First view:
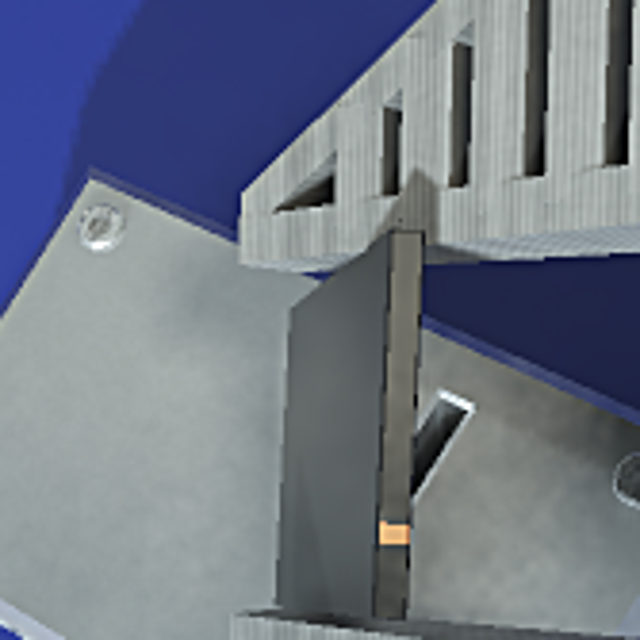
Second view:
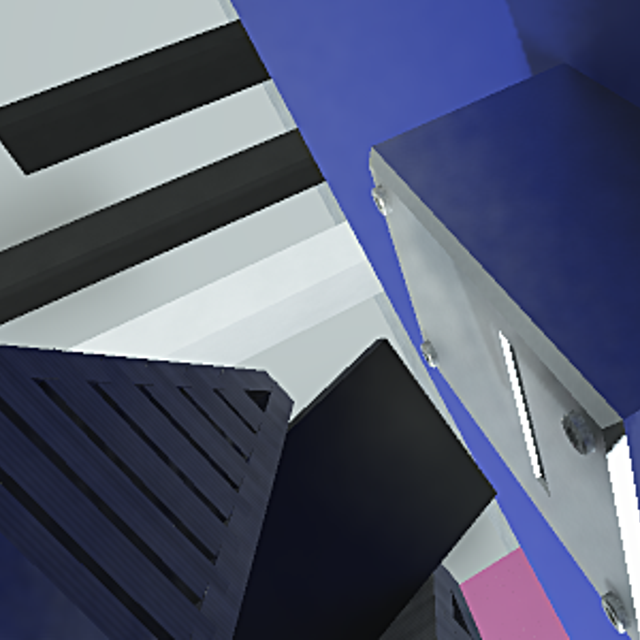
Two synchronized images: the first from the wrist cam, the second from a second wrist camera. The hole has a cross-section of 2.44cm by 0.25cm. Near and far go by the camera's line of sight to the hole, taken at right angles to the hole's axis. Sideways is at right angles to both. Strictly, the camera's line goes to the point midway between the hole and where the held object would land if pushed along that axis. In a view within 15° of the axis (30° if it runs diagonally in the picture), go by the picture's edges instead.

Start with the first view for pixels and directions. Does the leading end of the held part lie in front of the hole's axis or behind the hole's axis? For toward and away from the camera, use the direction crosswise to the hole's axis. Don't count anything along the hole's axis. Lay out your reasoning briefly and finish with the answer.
The first view: leading end at (294, 458), hole at (376, 525)
The second view: leading end at (439, 416), hole at (525, 418)
Let g be the gap along the axis, d the offset away from the first view's camera, and s the offset to the right in the first view
s ≈ -4.0 mm
In the first view it looks 6.9 mm out along the axis: 0.26 g + 0.97 d + 0.05 s = 6.9
In the second view it looks 9.0 mm out along the axis: 0.98 g - 0.22 s = 9.0
Solving: g = 8.3 mm, d = 5.1 mm
Answer: behind
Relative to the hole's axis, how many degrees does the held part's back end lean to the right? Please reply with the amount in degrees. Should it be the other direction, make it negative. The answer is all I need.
12
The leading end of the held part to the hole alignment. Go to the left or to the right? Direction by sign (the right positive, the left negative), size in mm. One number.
4.0
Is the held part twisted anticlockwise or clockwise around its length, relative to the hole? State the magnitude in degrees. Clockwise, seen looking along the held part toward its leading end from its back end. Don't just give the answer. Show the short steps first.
Across its leading end, its midline runs from (287, 607) to (302, 310)
Matched to the hole, that would run from (215, 585) to (374, 331)
So it's rolled about 28° anticlockwise
Answer: 28° anticlockwise
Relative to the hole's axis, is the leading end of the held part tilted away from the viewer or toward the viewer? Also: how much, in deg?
18° away
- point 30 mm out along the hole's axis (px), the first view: (339, 416)
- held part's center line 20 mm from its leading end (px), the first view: (353, 438)
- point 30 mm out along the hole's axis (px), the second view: (286, 556)
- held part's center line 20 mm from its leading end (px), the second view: (316, 548)
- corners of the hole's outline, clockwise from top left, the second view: (502, 337), (512, 349), (547, 491), (537, 477)
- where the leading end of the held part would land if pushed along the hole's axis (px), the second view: (498, 382)
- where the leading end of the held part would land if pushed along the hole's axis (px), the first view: (307, 486)
